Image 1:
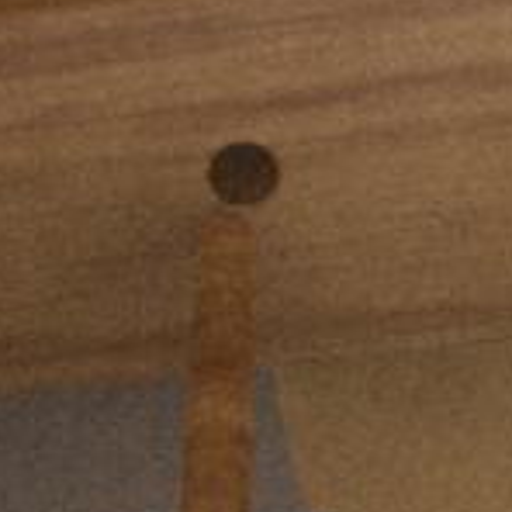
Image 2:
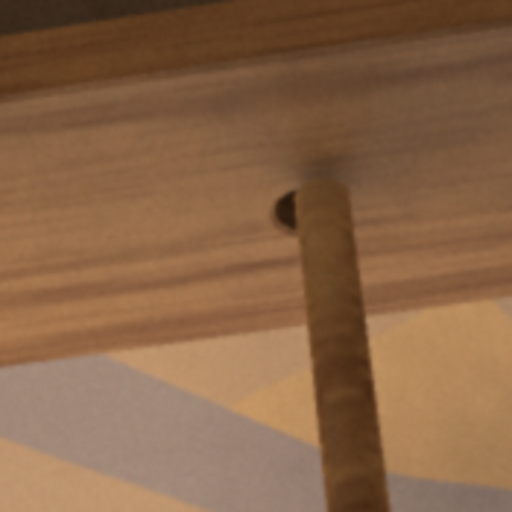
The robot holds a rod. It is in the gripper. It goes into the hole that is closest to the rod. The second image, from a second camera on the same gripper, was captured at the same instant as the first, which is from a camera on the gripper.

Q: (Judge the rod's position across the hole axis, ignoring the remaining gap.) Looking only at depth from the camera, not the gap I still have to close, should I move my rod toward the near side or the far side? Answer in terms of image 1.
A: Toward the near side.
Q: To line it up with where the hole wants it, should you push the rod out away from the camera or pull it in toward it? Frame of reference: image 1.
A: Pull in
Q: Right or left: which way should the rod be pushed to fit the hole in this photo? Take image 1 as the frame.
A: It should be pushed to the right.
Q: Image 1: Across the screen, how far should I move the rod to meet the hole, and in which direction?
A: 2 mm to the right
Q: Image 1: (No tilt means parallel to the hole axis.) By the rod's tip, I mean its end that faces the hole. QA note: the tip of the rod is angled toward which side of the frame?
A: Right
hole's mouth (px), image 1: [243, 176]
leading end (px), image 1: [226, 238]
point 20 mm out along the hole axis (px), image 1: [257, 305]
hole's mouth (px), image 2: [308, 214]
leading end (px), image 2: [322, 196]
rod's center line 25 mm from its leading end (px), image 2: [356, 493]
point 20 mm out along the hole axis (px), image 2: [316, 437]
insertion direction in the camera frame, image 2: [-0.07, -0.82, 0.57]
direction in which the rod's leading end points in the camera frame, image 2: [-0.13, -0.81, 0.57]
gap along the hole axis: 2 mm
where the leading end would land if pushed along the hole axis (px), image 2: [321, 177]
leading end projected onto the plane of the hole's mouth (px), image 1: [225, 227]
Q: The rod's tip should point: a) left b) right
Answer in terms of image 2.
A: b
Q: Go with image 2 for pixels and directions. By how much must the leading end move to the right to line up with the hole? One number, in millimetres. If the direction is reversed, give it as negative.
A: -1
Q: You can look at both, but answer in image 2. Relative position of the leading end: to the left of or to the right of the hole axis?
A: right
